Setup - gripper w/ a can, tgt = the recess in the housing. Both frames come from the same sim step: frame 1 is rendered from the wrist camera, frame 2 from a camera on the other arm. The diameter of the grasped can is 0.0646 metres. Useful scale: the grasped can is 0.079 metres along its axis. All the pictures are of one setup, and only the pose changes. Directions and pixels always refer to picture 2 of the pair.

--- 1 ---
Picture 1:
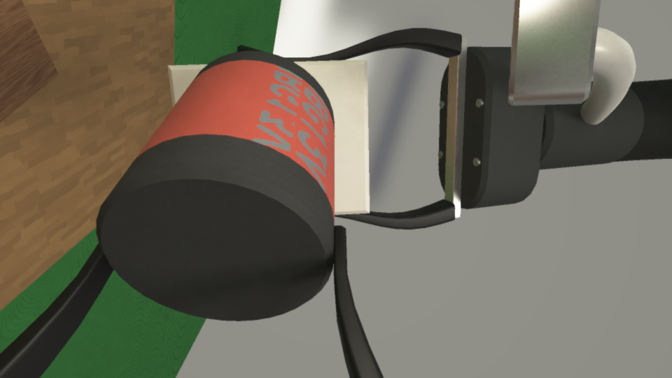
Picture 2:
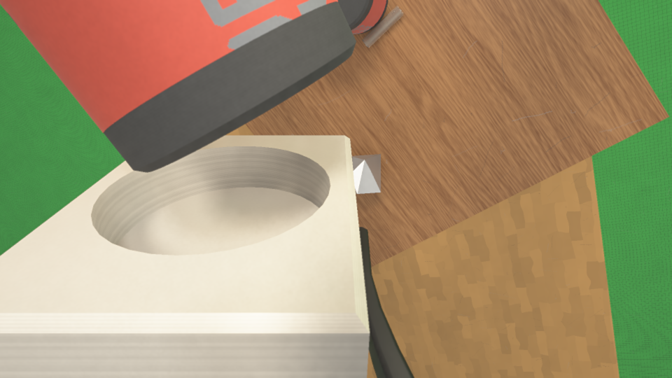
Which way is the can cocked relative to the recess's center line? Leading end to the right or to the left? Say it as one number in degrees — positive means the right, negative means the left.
25
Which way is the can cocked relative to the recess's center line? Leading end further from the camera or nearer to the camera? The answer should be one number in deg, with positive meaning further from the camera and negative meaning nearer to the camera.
-13
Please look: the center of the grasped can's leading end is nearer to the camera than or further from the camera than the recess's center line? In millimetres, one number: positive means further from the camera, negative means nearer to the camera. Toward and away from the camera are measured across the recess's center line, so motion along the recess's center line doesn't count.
-3.5
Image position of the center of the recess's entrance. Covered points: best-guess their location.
[220, 185]
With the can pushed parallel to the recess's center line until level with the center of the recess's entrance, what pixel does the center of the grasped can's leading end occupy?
[259, 186]
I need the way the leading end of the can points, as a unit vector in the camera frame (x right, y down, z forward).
[0.46, 0.81, 0.35]

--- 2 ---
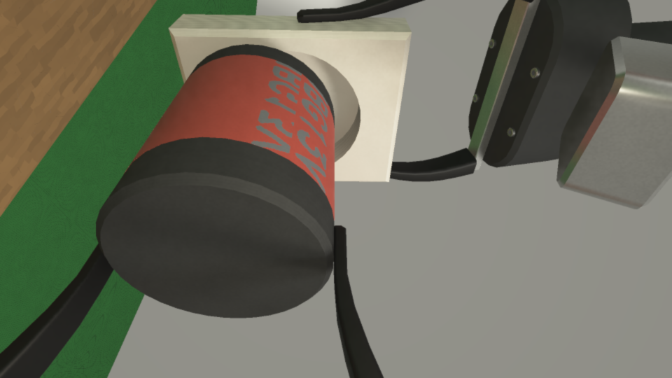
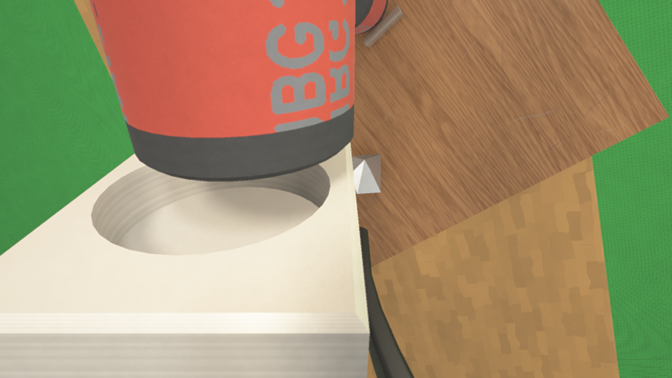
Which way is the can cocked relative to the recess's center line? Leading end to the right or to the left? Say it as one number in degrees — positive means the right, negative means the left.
1
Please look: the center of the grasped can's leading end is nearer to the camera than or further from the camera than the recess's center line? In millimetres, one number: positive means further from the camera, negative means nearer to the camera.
9.2
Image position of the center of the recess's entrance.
[220, 185]
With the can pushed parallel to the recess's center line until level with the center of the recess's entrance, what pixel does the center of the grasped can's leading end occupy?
[254, 169]
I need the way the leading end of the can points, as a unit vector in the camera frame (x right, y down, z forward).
[0.01, 0.88, 0.47]

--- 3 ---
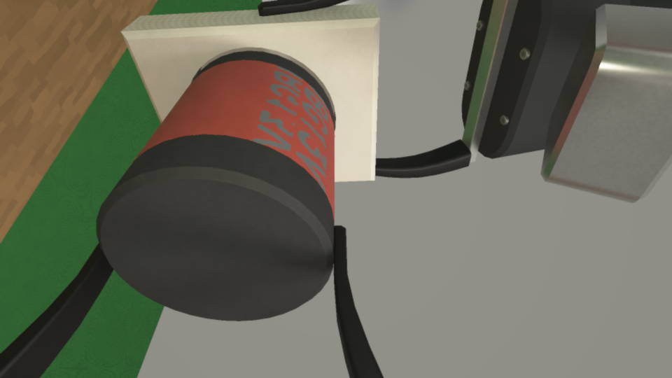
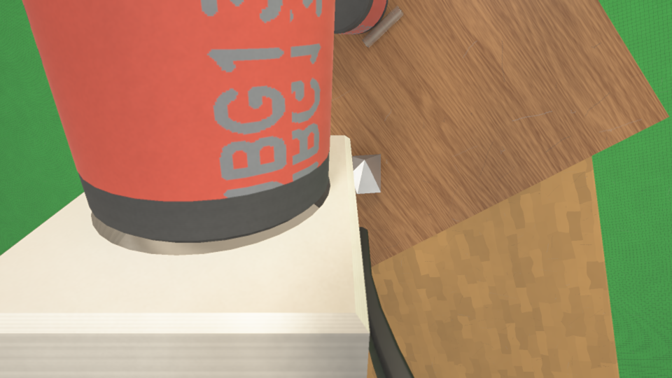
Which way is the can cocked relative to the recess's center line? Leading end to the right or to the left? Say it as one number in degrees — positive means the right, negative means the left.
-2
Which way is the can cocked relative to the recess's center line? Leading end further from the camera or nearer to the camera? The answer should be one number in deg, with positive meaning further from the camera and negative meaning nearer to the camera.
1
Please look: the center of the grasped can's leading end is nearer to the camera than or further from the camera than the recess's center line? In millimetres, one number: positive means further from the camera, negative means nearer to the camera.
0.0
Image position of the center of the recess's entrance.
[220, 185]
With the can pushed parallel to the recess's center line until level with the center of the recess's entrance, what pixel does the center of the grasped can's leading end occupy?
[219, 185]
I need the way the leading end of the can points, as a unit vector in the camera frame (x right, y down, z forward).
[-0.04, 0.88, 0.47]
